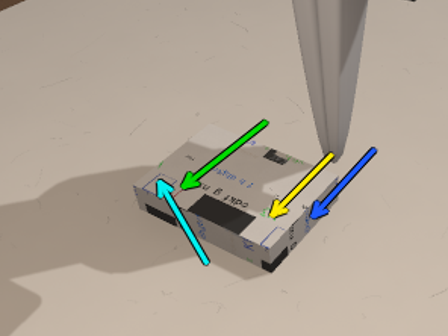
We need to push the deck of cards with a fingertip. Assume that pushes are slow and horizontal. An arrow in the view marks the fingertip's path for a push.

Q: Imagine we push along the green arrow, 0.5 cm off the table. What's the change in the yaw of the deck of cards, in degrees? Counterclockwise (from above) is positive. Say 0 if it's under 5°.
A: 40

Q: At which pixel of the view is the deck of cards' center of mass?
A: [238, 192]

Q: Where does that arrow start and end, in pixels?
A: From [265, 122] to [184, 186]
